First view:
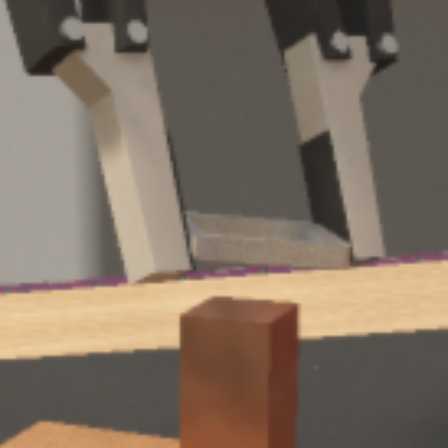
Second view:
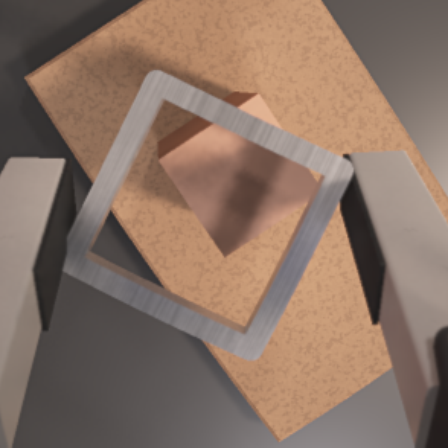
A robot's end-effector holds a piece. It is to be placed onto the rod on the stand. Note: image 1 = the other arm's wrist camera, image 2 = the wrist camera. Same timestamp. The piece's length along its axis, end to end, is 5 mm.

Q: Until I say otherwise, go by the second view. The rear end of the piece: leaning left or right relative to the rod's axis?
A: Left
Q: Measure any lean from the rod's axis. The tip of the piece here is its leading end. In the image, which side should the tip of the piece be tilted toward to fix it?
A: Left
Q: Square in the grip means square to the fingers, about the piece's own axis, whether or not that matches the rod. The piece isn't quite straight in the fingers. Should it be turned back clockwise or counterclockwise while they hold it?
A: It should be turned back counterclockwise, 27.0 degrees.
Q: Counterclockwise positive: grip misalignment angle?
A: -27.0°
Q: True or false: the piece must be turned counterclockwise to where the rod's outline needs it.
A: False
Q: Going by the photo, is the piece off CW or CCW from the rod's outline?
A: It's off 30.6° CCW.
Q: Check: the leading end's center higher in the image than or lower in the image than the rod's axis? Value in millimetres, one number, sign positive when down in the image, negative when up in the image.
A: +4.6
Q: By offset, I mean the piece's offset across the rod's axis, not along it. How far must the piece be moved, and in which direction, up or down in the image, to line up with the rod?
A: 4.6 mm up
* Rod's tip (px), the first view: [240, 308]
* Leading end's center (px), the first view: [253, 251]
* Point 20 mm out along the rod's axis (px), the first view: [241, 214]
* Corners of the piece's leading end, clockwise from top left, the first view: [167, 233], [311, 243], [350, 271], [188, 260]
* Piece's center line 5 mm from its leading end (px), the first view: [256, 228]
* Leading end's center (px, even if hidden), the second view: [205, 214]
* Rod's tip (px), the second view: [241, 176]
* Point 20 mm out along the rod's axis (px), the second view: [257, 192]
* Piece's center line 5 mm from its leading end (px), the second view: [204, 218]
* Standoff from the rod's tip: 10.9 mm
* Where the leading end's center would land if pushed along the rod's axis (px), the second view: [201, 204]
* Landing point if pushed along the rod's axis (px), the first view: [253, 300]
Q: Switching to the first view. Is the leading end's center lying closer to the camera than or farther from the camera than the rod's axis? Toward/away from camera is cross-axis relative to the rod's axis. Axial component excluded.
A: Farther
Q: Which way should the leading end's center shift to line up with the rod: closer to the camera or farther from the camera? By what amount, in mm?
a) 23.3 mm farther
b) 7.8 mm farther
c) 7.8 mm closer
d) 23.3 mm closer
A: c
